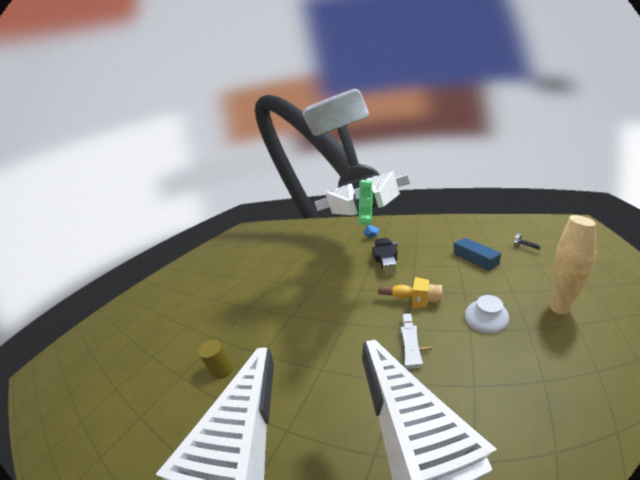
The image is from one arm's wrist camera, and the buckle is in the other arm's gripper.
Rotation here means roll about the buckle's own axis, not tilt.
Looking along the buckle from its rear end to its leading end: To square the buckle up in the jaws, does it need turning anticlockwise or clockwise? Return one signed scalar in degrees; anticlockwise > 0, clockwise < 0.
-18.0

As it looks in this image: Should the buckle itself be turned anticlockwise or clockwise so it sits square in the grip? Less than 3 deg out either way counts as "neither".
anticlockwise

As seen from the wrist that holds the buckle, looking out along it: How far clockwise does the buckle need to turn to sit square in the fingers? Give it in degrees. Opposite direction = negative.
+18.0
